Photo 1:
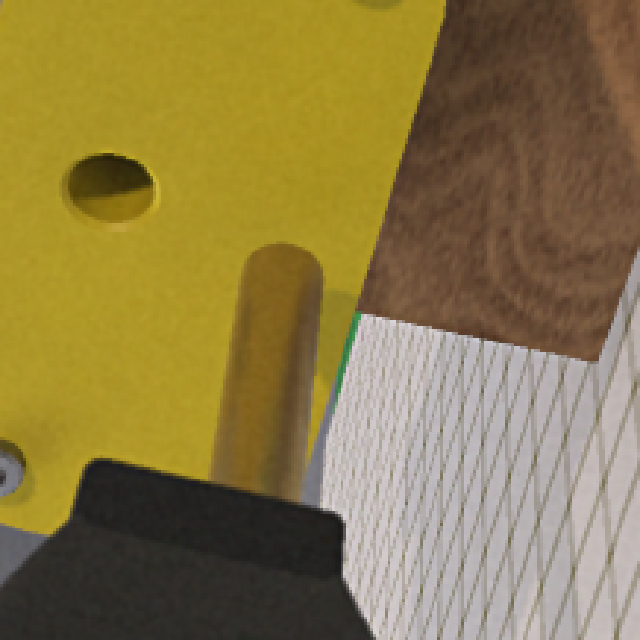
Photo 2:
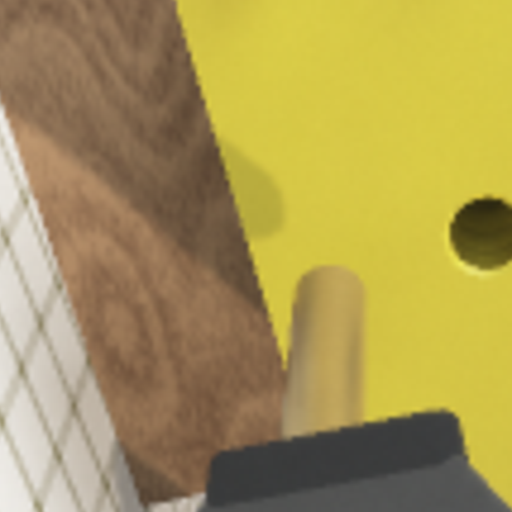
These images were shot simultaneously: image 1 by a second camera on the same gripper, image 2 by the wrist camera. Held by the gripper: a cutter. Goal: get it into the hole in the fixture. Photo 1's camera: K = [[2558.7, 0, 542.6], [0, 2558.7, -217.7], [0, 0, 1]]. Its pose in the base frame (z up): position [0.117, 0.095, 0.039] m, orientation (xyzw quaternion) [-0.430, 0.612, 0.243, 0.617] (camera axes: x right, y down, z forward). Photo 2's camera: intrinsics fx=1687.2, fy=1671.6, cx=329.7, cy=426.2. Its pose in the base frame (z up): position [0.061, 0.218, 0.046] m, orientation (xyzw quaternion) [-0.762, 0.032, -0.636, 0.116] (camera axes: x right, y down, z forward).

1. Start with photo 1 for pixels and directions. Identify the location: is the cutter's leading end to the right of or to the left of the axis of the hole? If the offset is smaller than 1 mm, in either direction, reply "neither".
Right
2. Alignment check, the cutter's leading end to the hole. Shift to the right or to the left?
Left
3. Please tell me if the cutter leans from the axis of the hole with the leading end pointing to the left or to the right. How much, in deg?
0°
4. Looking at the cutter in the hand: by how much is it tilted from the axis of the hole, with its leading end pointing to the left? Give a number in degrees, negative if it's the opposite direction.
0
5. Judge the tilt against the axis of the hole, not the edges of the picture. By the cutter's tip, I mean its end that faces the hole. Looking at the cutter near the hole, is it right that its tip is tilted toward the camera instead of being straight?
No
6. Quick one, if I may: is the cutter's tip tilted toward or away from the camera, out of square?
Away
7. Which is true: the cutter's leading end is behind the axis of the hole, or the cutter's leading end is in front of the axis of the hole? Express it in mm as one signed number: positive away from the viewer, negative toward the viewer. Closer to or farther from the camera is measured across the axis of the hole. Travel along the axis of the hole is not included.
0
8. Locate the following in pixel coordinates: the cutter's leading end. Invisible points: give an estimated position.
(282, 275)
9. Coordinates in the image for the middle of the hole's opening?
(110, 192)
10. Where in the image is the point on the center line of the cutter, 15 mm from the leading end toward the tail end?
(264, 417)
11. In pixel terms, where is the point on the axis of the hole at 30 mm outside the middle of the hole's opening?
(21, 549)
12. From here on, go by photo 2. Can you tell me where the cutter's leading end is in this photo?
(330, 294)
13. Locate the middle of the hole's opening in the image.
(487, 235)
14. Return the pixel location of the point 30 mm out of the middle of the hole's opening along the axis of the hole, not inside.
(496, 391)
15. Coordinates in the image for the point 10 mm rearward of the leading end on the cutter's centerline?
(326, 362)
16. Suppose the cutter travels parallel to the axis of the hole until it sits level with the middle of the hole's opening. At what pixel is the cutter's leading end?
(334, 274)
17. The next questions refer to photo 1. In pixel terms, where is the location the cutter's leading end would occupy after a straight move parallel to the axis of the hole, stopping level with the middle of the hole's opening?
(289, 228)
